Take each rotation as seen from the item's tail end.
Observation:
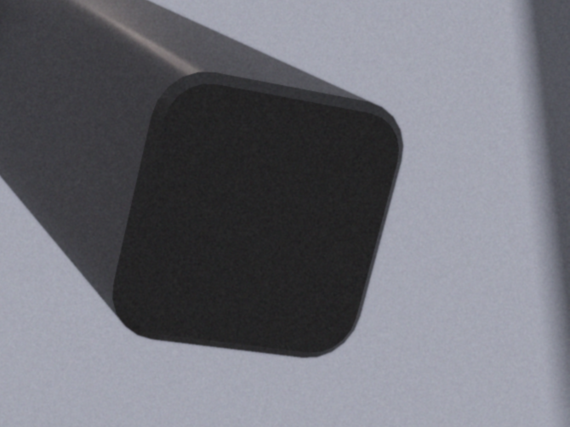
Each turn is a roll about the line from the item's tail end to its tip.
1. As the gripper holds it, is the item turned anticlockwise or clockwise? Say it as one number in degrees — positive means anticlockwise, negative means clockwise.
-16
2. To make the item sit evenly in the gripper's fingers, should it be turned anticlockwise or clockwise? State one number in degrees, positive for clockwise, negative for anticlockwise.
-16
